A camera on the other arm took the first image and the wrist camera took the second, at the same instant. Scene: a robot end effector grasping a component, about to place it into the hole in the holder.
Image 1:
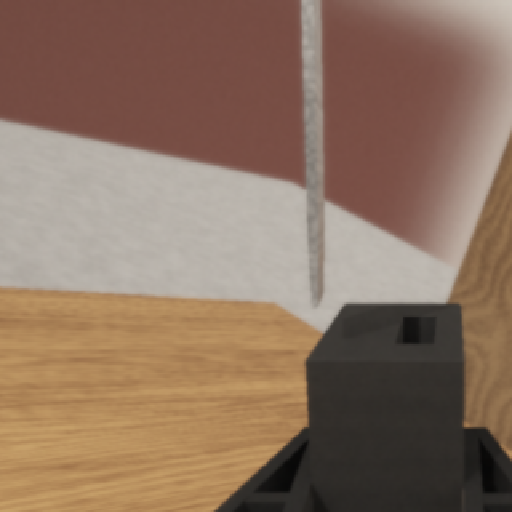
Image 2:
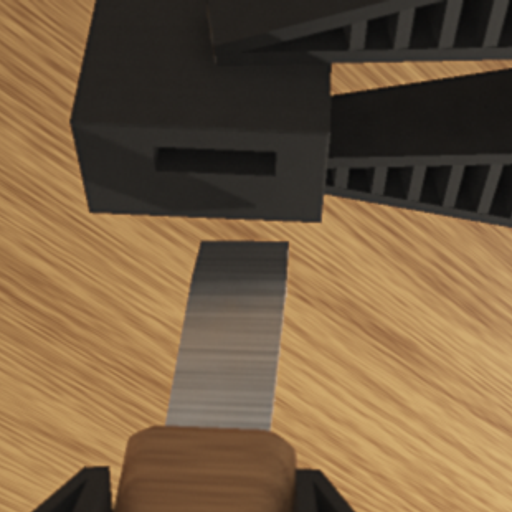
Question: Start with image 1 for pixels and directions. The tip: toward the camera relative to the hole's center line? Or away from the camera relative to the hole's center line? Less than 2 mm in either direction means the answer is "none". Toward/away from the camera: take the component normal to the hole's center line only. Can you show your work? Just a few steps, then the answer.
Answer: Image 1: tip at [318, 301], hole at [417, 329]
Image 2: tip at [244, 242], hole at [214, 161]
Let g be the gap along the axis, d the offset away from image 1's camera, and s the offset to the right in image 1
s ≈ -12.7 mm
In image 1 it looks 3.5 mm out along the axis: 0.98 g + 0.19 d + 0.01 s = 3.5
In image 2 it looks 6.2 mm across the axis (right is positive): -0.98 d - 0.21 s = 6.2
Solving: g = 4.4 mm, d = -3.6 mm
Answer: toward
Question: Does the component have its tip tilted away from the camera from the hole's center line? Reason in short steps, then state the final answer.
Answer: If it were straight, the component would be seen about 81° from end-on
It's seen about 83° from end-on
Its back end leans 83 - 81 = 2° away from the camera, so its tip points toward the camera
Answer: no
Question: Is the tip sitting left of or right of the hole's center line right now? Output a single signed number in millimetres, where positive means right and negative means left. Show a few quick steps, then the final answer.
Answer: Tip at [318, 301], hole at [417, 329]
Gap along the axis ≈ 4.4 mm
Pushed straight in, it lands at [319, 336]
Its miss has a component of 97.7 px left
Scale that way ≈ 7.68 px/mm
Offset = 97.7 / 7.68 = 12.7 mm
Answer: -12.7
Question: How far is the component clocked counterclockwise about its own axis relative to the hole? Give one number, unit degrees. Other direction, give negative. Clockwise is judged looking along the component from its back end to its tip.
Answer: 5
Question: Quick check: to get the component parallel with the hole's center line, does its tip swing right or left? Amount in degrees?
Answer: 1 degree right
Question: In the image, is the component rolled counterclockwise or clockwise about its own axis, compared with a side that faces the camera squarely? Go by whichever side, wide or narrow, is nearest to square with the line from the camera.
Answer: clockwise
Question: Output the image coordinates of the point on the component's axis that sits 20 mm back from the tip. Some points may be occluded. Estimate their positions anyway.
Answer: [314, 131]
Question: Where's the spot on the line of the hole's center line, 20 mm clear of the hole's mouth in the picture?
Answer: [416, 170]
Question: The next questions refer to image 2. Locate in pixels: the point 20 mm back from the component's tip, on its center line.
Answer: [230, 339]
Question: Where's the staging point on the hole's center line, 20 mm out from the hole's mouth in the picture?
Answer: [204, 261]
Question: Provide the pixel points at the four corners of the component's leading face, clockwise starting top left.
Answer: [201, 239], [289, 241], [289, 244], [201, 242]
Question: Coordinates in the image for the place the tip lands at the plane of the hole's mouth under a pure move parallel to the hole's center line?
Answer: [246, 221]
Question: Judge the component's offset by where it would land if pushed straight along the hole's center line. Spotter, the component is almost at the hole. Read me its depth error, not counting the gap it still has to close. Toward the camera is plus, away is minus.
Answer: -11.9 mm
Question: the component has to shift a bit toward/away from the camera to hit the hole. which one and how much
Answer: toward, 11.9 mm
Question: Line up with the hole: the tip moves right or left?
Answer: left
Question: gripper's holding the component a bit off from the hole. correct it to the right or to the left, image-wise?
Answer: to the left
